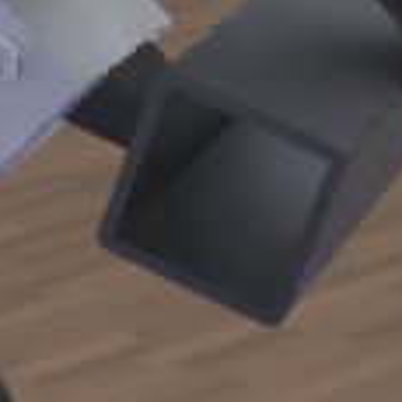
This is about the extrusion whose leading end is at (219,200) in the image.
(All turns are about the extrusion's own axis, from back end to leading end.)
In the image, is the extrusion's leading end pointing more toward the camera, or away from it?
Toward
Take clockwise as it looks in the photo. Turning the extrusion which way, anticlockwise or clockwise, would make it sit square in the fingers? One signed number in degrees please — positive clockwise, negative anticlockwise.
24
